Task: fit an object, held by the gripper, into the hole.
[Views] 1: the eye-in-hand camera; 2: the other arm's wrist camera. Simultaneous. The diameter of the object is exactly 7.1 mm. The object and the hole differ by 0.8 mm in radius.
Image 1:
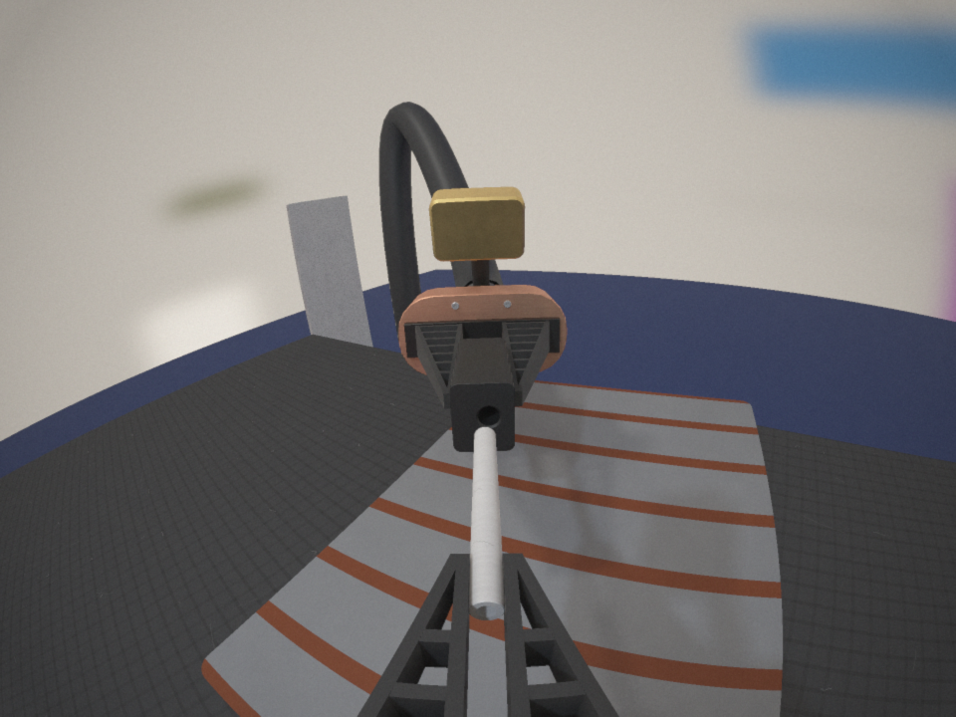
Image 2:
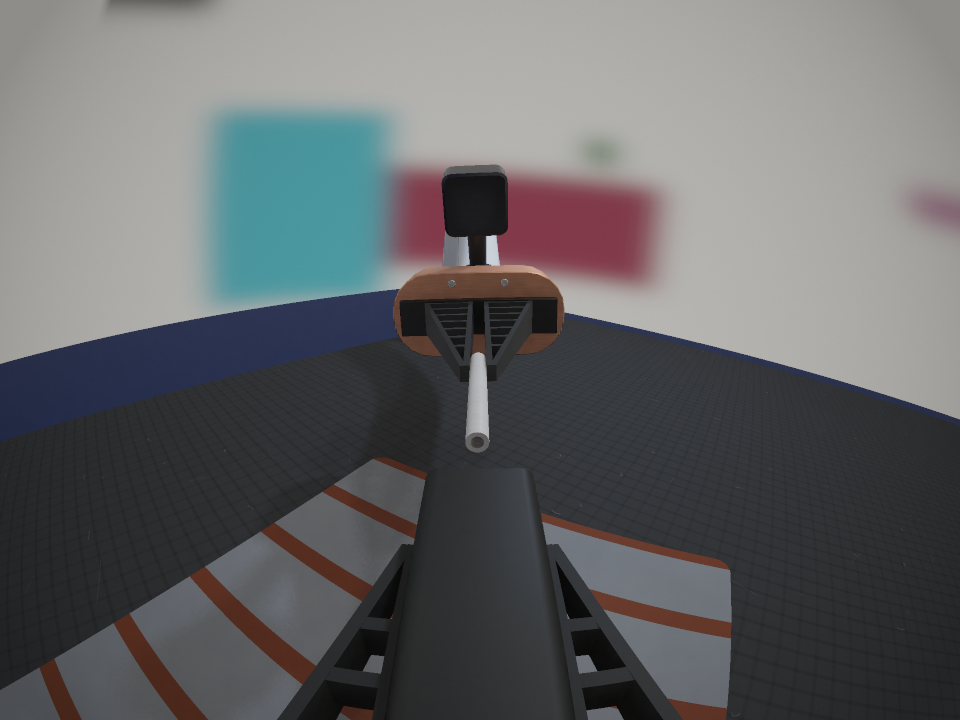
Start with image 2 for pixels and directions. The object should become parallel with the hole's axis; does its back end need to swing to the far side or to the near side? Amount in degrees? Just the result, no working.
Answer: 0 degrees
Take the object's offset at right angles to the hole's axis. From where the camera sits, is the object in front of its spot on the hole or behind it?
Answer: in front
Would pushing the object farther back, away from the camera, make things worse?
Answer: No
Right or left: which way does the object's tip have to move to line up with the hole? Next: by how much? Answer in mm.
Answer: Left, 1 mm
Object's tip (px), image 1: x=484, y=436
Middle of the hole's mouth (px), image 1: x=489, y=417
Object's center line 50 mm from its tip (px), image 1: x=486, y=542
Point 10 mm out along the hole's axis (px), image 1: x=489, y=429
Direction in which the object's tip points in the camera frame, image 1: [0.01, -0.33, 0.95]
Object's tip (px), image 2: x=477, y=442
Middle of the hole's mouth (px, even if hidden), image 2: x=470, y=514
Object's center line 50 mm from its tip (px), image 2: x=478, y=376
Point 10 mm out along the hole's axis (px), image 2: x=471, y=490
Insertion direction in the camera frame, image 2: [0.00, 0.35, -0.94]
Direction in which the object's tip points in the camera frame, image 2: [0.00, 0.35, -0.94]
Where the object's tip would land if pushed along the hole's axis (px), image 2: x=476, y=497
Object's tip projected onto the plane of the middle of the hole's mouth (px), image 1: x=484, y=404
